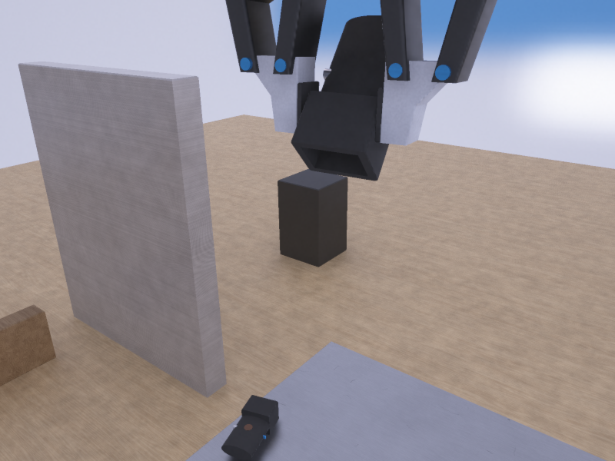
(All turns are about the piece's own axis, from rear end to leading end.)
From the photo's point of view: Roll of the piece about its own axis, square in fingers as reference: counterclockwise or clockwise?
Clockwise
